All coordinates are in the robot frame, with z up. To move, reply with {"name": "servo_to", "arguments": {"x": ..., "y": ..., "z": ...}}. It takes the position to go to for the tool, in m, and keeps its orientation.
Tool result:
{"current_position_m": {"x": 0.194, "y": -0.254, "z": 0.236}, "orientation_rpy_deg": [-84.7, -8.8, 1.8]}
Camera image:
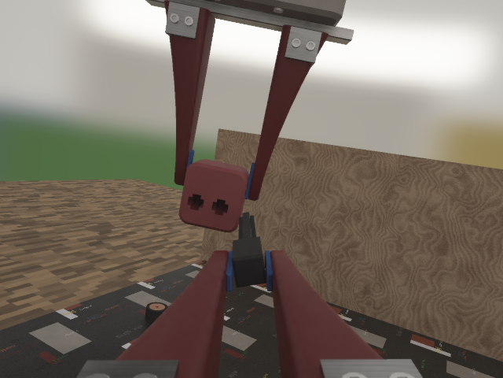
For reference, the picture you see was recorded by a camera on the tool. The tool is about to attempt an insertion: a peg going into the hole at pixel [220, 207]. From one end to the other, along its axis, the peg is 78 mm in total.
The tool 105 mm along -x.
{"name": "servo_to", "arguments": {"x": 0.089, "y": -0.254, "z": 0.236}}
